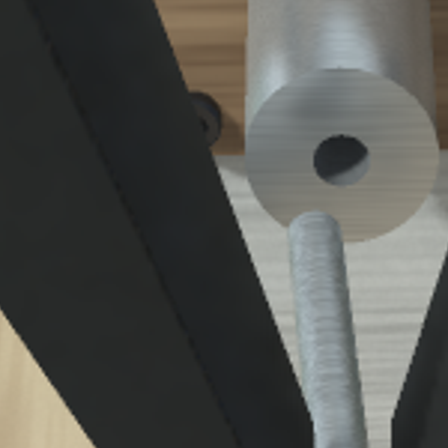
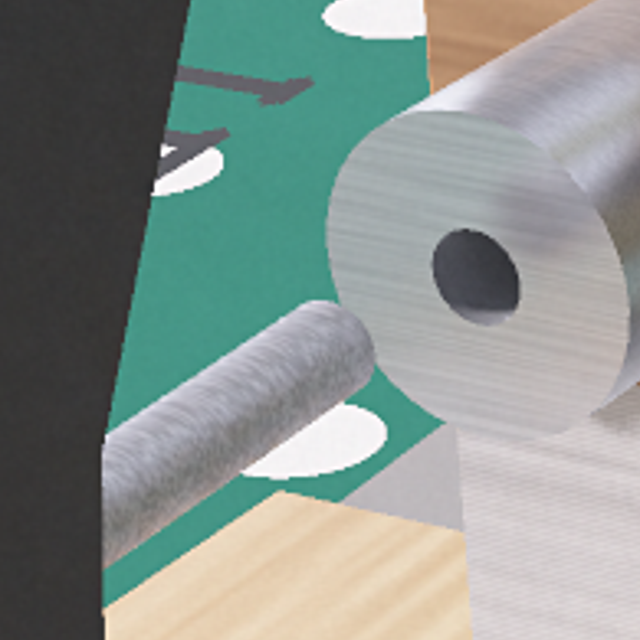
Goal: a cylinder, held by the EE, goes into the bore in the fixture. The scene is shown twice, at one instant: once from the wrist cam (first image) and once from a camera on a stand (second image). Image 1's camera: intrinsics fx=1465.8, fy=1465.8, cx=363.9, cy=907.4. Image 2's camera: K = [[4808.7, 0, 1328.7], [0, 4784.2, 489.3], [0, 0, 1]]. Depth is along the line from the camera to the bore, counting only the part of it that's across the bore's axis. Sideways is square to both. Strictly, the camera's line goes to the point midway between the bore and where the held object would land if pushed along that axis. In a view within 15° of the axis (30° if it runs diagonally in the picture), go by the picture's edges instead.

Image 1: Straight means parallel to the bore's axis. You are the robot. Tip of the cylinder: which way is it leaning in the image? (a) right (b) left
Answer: b
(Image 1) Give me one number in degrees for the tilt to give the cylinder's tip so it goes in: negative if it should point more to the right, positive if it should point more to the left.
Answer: -4°
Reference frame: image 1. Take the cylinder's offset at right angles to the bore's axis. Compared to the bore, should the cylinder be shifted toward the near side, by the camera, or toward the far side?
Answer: Toward the near side, 0.9 mm.
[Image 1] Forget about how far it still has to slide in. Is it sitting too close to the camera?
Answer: No
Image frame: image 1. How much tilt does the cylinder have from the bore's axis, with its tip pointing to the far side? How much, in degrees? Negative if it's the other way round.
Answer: +2
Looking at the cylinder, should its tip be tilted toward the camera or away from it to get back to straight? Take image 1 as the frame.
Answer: toward
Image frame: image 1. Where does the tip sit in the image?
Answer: (313, 233)
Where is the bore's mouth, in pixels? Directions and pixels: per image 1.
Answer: (341, 161)
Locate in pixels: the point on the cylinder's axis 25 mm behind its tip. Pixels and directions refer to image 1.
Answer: (334, 416)
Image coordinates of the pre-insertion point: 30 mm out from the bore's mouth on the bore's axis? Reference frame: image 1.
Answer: (345, 380)
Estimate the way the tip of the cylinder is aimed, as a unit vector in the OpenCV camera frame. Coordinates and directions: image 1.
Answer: [-0.09, -0.88, 0.47]
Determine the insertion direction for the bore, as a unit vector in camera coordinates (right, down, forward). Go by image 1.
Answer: [-0.02, -0.90, 0.44]
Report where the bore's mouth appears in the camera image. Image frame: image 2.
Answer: (476, 277)
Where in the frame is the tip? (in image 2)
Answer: (334, 345)
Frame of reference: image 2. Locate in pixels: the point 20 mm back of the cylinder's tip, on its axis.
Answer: (126, 487)
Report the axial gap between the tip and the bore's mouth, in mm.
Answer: 9.4 mm
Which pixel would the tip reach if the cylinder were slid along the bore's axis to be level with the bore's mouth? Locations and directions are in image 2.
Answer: (433, 282)
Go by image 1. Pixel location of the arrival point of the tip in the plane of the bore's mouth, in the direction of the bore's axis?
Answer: (313, 169)
